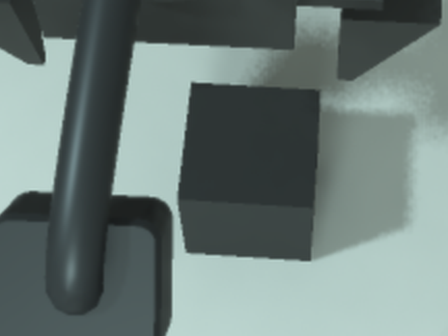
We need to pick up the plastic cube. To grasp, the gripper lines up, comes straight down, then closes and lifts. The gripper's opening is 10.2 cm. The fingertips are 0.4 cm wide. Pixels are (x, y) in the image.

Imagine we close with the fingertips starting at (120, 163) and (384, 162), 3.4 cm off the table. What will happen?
It's held firmly, and lifts cleanly.
